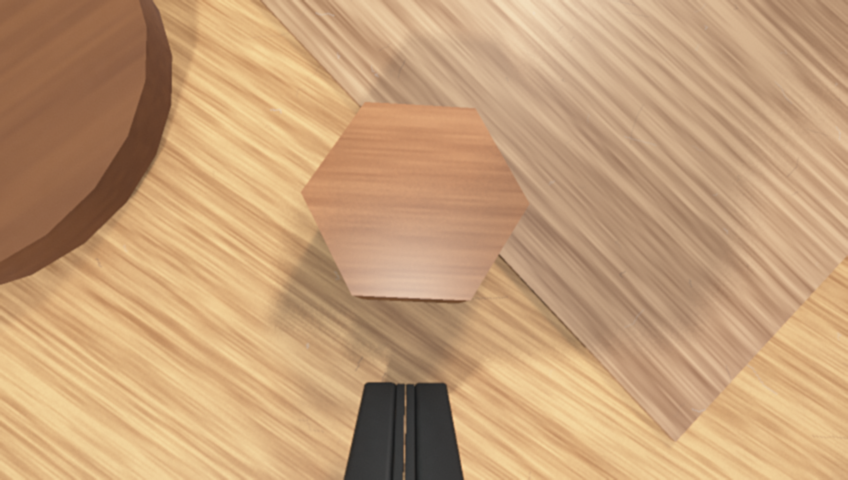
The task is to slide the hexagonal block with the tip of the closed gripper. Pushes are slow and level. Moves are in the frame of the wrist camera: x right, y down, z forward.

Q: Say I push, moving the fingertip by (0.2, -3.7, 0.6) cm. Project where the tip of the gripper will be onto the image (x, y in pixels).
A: (413, 262)

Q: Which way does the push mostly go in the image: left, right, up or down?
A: up

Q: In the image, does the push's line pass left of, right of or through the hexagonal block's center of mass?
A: Through it

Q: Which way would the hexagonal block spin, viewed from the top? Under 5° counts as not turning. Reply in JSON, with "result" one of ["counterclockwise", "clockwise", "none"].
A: {"result": "none"}
